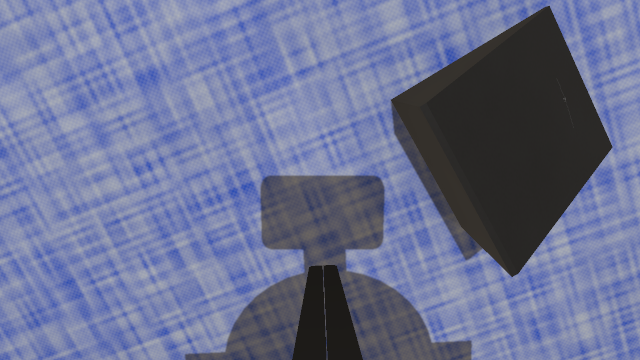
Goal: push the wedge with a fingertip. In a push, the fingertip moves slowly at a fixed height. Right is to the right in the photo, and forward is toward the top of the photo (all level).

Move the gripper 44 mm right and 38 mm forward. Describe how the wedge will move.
It slides, and turns clockwise by about 15° (seen from above).
